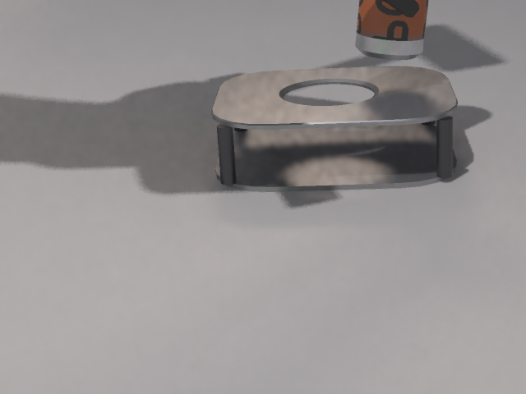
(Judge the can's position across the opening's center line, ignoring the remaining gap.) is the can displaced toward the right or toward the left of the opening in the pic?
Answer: toward the right

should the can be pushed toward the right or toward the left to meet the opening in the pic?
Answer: toward the left

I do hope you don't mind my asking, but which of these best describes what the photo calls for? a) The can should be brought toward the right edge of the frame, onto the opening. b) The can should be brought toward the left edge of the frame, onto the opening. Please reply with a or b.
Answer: b

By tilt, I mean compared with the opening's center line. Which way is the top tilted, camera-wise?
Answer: Away from the camera.

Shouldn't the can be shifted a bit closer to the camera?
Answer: Yes

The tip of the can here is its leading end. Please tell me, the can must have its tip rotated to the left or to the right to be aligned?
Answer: To the right.

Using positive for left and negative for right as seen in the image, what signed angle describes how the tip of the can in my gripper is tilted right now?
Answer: 6.7°

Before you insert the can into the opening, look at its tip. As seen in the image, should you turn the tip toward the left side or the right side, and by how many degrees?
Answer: The right side, 6.7 degrees
